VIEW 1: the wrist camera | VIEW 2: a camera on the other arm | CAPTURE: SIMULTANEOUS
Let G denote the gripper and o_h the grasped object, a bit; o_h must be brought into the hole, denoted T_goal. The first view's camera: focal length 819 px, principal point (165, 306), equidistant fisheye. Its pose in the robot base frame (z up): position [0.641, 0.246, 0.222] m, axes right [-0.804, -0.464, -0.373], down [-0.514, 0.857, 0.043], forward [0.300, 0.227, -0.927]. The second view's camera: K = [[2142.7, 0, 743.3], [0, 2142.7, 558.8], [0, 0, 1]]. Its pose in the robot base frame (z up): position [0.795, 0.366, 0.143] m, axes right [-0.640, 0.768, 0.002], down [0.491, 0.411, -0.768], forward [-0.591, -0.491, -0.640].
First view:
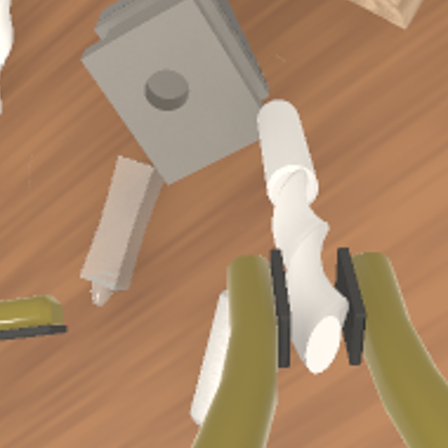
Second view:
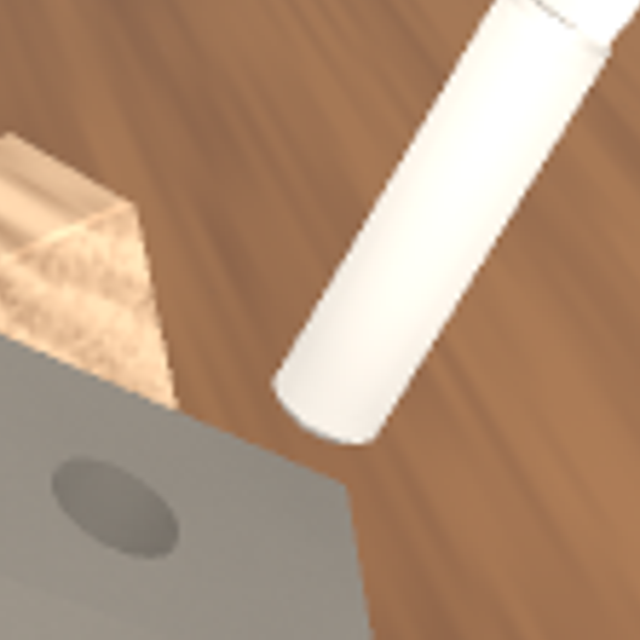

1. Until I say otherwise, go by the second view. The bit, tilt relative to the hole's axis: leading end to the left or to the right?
Right
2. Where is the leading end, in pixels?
(320, 415)
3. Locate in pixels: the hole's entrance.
(116, 507)
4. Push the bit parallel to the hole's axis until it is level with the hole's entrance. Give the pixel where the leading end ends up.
(299, 444)
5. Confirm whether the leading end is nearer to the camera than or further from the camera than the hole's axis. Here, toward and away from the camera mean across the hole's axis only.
Further
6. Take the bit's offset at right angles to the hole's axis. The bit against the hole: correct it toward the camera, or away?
toward the camera
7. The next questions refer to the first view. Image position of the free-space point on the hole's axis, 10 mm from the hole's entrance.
(164, 106)
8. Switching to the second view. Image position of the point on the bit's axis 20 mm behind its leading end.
(428, 234)
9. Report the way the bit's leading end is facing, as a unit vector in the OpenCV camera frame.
[-0.54, 0.75, 0.38]
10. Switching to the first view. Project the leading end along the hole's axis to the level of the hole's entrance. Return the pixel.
(277, 112)
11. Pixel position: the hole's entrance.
(166, 90)
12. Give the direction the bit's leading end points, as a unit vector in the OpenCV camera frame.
[0.05, -0.54, 0.84]
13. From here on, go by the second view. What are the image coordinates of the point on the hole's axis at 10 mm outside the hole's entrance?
(181, 415)
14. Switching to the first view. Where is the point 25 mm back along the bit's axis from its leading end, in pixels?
(286, 156)
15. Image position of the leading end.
(277, 118)
